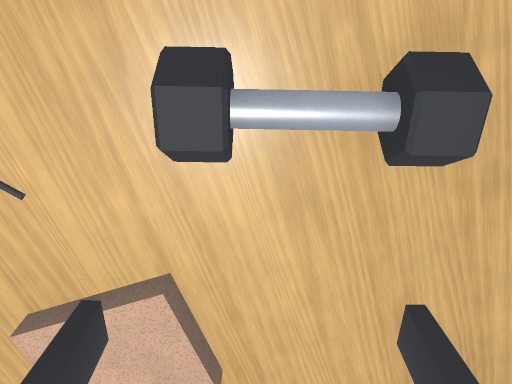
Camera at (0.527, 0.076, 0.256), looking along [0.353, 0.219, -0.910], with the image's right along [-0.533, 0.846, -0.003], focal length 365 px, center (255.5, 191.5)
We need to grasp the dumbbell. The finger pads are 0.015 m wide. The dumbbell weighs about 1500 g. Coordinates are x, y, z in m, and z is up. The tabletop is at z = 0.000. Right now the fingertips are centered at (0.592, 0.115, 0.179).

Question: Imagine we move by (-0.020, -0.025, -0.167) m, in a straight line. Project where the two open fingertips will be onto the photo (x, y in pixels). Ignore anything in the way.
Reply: (176, 99) and (301, 101)

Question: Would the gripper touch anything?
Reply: Yes.

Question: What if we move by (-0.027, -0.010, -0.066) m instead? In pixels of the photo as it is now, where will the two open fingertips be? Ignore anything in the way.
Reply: (167, 149) and (367, 152)
